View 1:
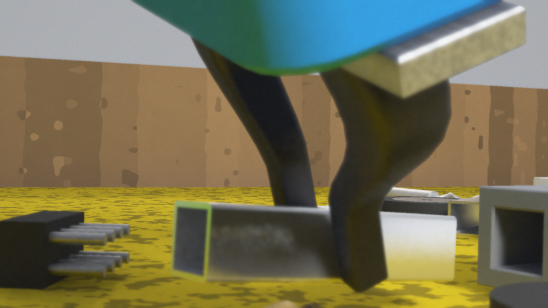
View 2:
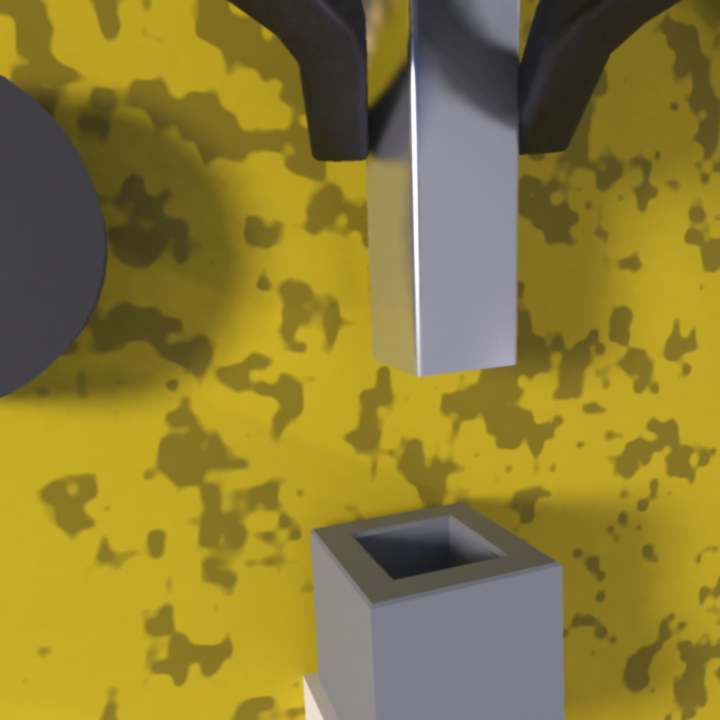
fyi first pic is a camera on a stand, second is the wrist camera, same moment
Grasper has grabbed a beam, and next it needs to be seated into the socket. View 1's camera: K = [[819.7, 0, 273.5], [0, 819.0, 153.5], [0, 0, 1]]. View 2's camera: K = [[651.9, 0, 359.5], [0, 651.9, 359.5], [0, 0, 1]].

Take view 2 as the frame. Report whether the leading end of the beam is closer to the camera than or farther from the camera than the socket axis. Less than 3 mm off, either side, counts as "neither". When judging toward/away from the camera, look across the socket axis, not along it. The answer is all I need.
neither
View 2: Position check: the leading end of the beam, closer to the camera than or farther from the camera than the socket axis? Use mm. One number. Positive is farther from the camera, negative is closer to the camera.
2
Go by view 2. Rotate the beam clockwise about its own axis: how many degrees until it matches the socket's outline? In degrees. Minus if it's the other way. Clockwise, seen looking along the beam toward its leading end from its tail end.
2
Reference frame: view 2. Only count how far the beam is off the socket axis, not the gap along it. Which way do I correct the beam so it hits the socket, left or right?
left
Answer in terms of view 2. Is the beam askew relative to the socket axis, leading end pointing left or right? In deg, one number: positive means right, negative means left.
-1
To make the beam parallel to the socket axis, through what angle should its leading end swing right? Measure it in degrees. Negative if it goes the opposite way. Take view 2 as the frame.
1
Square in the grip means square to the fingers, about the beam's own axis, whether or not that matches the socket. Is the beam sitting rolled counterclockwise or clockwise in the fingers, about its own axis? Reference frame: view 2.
Counterclockwise
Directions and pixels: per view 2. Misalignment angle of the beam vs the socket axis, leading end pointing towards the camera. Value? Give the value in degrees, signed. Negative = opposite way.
-4
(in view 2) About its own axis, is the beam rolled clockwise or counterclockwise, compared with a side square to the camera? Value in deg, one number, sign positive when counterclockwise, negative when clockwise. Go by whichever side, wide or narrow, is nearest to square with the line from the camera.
29
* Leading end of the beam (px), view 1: (431, 246)
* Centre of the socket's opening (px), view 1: (516, 240)
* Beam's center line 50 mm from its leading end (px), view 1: (255, 241)
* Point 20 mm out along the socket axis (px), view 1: (459, 244)
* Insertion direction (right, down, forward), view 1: [0.84, 0.01, 0.55]
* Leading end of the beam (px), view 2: (441, 360)
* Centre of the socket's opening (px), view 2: (424, 543)
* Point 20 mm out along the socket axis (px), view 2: (419, 401)
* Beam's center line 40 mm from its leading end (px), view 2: (437, 46)
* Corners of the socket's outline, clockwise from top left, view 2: (354, 534), (448, 516), (502, 554), (395, 577)
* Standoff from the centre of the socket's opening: 25 mm
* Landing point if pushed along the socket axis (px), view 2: (448, 537)
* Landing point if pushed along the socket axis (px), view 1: (504, 241)
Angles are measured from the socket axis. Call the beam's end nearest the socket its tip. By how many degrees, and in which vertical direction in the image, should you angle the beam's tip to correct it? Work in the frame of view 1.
4° up
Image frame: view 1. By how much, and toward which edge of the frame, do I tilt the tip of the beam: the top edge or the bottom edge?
4° toward the top edge
